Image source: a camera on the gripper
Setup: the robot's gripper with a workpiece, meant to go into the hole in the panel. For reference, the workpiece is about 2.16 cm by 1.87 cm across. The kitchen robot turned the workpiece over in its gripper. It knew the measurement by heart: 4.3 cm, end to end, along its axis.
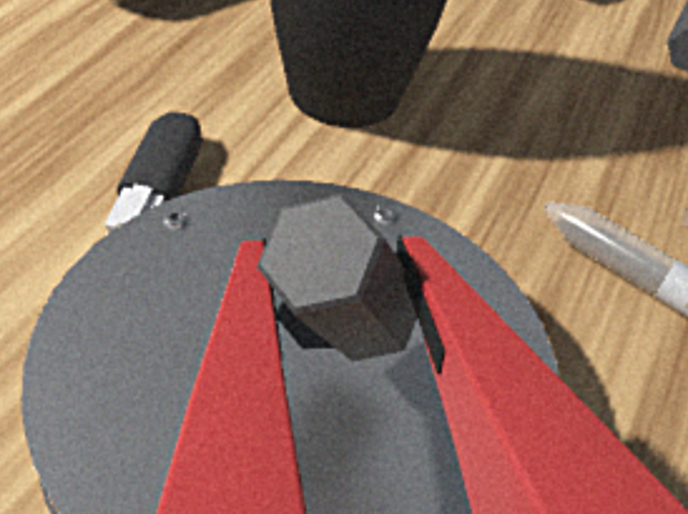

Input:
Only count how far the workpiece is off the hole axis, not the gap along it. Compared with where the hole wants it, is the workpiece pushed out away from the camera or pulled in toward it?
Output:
Pulled in
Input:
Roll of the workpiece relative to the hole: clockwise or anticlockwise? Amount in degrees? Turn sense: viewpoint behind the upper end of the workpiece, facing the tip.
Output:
0°
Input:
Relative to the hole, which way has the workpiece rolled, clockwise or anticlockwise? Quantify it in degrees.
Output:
0°
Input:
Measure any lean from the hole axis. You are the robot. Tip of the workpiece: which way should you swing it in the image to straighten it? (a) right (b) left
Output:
b
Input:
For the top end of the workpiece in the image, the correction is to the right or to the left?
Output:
right
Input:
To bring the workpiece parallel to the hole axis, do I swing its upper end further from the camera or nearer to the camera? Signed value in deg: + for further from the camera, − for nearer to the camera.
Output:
26
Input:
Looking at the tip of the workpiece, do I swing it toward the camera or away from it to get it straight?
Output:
Toward
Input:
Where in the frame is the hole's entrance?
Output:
(323, 313)
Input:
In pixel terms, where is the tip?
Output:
(372, 313)
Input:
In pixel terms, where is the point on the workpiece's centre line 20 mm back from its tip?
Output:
(350, 288)
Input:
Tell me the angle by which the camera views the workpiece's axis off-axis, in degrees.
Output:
18
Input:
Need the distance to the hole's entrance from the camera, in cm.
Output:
20.6 cm
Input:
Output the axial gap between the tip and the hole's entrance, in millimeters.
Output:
18.5
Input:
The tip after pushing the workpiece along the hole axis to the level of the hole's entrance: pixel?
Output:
(359, 363)
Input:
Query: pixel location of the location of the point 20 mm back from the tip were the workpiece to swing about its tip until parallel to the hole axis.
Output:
(387, 250)
